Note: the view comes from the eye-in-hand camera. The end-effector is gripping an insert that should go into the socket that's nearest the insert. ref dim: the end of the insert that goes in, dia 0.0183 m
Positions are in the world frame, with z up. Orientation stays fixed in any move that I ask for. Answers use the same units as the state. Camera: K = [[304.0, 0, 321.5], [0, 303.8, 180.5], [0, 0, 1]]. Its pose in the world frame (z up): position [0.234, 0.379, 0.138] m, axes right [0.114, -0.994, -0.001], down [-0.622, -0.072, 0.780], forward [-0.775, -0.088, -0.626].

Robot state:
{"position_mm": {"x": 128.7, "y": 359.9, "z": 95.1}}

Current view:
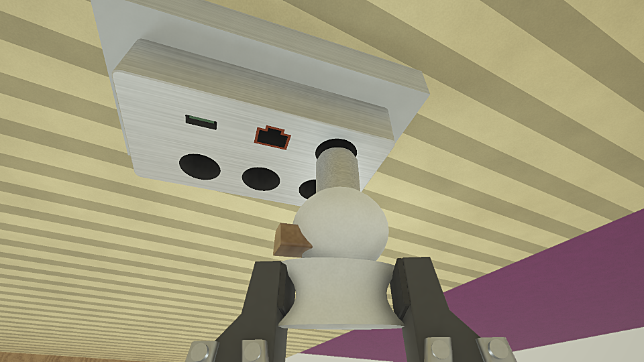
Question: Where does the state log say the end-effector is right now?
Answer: {"x": 128.7, "y": 359.9, "z": 95.1}
